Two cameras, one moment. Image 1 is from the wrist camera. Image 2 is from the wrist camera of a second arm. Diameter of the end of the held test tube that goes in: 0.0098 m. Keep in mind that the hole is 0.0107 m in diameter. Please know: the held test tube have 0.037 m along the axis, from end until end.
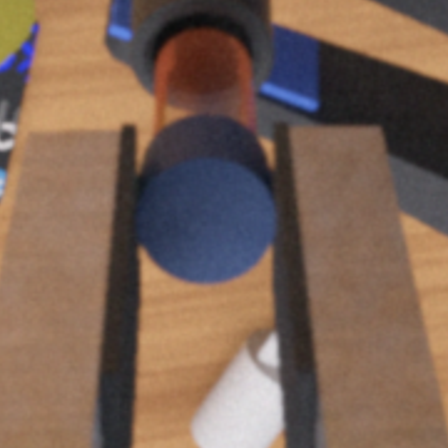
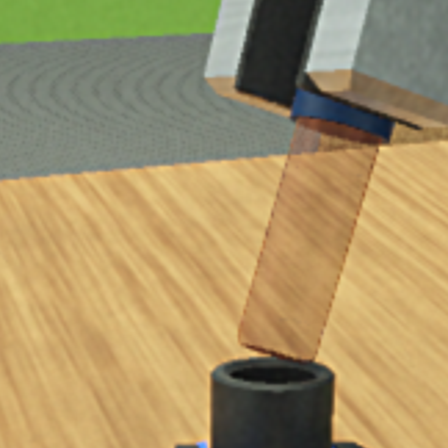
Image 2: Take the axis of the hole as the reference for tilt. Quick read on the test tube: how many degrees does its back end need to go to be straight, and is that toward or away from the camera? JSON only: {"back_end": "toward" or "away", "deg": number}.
{"back_end": "toward", "deg": 9}
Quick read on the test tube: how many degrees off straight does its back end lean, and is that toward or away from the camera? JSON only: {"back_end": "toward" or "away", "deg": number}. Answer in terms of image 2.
{"back_end": "away", "deg": 9}
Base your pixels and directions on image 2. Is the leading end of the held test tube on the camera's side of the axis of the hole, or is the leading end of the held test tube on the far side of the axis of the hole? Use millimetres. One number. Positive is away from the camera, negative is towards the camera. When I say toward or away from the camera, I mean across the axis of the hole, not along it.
-0.1
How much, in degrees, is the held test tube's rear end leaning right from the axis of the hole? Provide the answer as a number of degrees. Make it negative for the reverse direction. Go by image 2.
15
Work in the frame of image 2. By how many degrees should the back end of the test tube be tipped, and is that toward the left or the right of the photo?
15°, toward the left.
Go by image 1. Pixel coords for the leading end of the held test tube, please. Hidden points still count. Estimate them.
(203, 71)
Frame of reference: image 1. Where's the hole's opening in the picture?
(202, 59)
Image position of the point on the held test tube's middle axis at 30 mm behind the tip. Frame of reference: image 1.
(205, 190)
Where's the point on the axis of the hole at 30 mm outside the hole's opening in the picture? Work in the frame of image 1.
(204, 258)
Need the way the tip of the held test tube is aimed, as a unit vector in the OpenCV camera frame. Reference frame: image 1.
[-0.05, -0.39, 0.92]
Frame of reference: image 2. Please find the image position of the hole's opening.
(272, 370)
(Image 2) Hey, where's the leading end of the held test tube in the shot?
(274, 353)
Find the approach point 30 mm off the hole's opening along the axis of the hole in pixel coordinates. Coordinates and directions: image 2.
(280, 106)
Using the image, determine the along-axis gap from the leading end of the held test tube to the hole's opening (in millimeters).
2.1 mm
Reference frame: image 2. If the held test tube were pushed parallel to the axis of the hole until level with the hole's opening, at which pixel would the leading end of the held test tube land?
(273, 370)
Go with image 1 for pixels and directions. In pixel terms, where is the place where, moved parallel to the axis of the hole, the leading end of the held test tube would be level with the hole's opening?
(203, 58)
